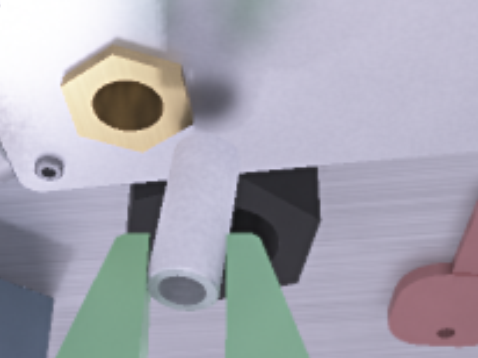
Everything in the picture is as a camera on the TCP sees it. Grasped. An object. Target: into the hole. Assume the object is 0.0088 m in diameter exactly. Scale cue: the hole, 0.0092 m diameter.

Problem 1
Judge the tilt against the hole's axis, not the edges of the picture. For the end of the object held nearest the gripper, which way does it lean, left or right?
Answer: left
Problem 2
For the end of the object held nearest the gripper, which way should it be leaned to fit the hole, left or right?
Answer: right
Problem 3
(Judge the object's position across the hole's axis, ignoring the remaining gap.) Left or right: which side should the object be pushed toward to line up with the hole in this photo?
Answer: left
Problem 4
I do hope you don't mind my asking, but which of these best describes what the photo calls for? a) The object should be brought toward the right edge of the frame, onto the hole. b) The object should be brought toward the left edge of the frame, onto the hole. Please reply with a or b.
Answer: b
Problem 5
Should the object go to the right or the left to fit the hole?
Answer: It should go to the left.
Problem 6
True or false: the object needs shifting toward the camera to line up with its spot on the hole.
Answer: True
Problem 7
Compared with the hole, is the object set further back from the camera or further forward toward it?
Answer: Further back
